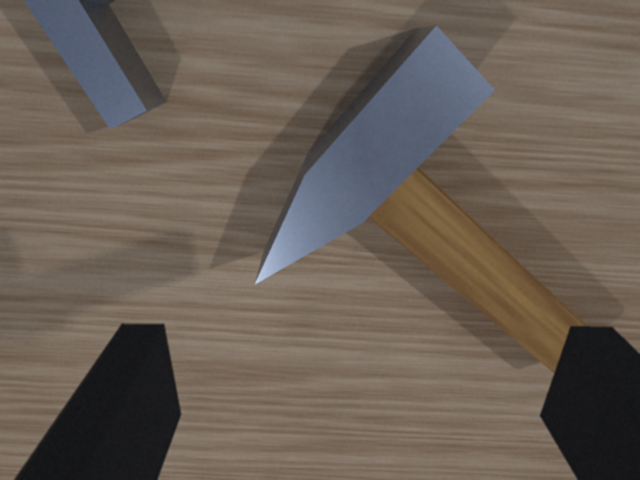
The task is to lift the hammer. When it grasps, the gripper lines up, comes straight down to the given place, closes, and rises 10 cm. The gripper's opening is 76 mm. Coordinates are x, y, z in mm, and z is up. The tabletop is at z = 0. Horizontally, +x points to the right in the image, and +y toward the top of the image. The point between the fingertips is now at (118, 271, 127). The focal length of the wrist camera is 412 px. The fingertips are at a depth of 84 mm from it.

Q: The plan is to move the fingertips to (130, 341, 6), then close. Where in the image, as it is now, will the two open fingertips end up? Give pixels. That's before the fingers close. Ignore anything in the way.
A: (275, 11) and (467, 14)

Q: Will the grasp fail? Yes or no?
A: Yes
